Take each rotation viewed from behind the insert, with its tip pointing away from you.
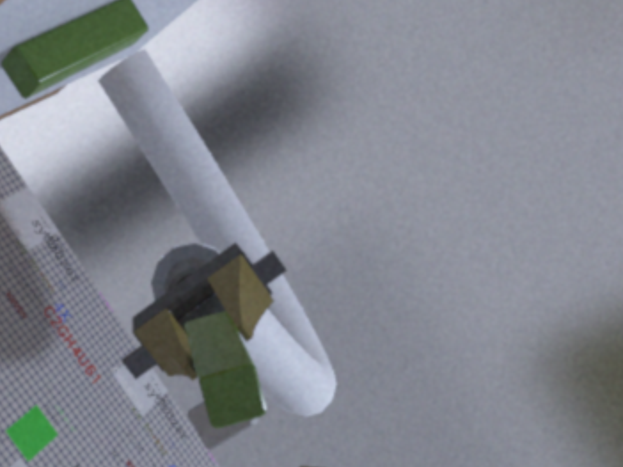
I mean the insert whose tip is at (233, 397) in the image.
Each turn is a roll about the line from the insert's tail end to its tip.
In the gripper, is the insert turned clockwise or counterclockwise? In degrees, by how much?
counterclockwise, 21°
